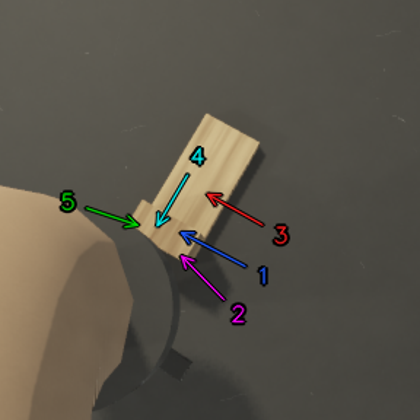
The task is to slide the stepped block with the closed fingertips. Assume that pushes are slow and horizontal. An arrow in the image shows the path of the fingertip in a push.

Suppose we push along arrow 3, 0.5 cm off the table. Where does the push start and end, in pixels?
From [262, 224] to [208, 194]

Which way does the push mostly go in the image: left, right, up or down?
left

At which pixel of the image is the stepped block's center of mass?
[185, 206]

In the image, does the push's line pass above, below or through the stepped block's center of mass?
Above it

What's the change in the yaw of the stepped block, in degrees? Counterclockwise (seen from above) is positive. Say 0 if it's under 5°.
20
